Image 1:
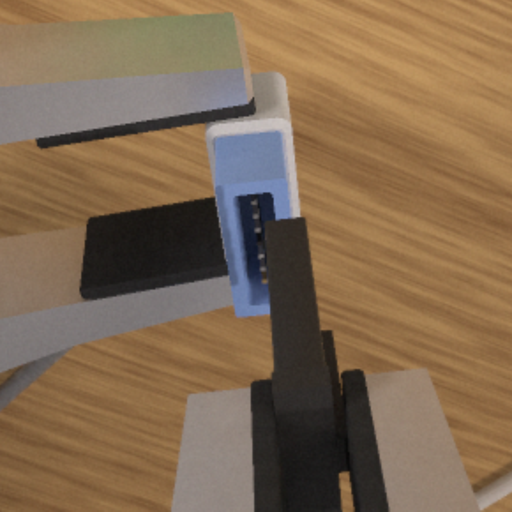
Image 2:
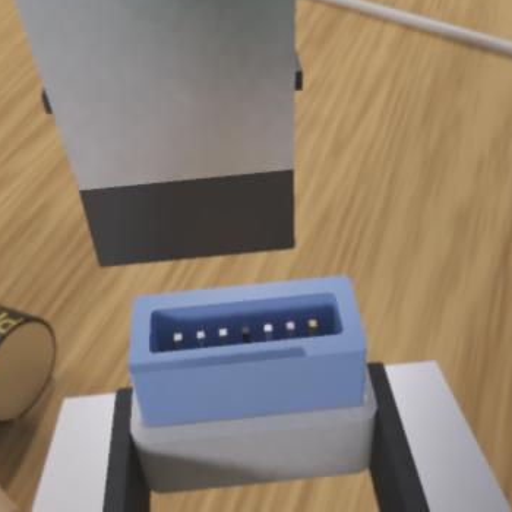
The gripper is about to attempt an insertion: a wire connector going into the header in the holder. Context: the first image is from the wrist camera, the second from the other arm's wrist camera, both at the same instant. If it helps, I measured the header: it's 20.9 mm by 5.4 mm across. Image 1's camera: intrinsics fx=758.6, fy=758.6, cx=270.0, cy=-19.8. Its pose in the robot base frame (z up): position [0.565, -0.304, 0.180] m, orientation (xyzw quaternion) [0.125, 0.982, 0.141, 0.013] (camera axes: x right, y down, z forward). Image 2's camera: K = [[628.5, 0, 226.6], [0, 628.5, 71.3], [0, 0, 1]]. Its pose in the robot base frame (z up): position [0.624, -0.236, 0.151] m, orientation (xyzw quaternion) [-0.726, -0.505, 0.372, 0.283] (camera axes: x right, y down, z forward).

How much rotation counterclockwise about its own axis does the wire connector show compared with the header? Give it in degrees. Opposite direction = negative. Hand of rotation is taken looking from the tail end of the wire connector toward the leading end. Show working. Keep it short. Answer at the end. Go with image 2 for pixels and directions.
Across its leading end, its midline runs from [101, 251] to [292, 232]
Matched to the header, that would run from [101, 251] to [292, 232]
So it's rolled about 0°
=> 0
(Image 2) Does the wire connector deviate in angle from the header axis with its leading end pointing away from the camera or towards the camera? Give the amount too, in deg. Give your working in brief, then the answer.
If it were straight, the wire connector would be seen about 42° from end-on
It's seen about 42° from end-on
Its tail end leans 42 - 42 = 0°
=> 0°
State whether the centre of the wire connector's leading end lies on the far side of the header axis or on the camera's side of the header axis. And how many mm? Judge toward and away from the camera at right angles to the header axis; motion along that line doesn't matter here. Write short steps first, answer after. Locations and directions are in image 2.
Image 2: leading end at [197, 241], header at [244, 321]
Image 1: leading end at [291, 278], header at [260, 251]
Let g be the gap along the axis, d the offset away from image 2's camera, and s the offset to the right in image 2
s ≈ -4.0 mm
In image 2 it looks 8.4 mm out along the axis: 0.58 g + 0.82 d + 0.04 s = 8.4
In image 1 it looks 3.3 mm out along the axis: 0.72 g - 0.07 d + 0.69 s = 3.3
Solving: g = 8.8 mm, d = 4.2 mm
=> 4.2 mm to the far side
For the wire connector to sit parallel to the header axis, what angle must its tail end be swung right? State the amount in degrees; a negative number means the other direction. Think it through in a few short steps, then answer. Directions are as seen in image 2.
Leading end at [197, 241]
10 mm back along its center line: [187, 171]
If it were straight, that would be at [186, 171]
The difference has a component of 0.5 px right
At about 10.21 px/mm, that's 0.5 / 10.21 = 0.0 mm
Its tail end leans asin(0.0 / 10) = 0° that way
=> 0
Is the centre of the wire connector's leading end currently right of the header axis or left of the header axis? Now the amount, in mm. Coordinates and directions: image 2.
4.0 mm left
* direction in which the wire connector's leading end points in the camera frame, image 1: [-0.06, -0.45, 0.89]
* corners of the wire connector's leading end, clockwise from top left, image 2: [103, 233], [289, 215], [296, 250], [98, 269]
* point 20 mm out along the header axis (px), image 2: [231, 187]
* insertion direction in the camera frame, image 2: [0.08, 0.83, 0.55]
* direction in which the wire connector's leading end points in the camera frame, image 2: [0.07, 0.84, 0.55]
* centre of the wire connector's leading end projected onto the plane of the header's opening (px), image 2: [204, 295]
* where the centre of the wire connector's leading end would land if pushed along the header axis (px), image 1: [286, 225]
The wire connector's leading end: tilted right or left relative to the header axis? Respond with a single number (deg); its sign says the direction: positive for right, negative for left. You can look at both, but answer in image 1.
0
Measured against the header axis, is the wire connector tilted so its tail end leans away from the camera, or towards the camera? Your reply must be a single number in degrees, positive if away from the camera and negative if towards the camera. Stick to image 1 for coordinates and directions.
0
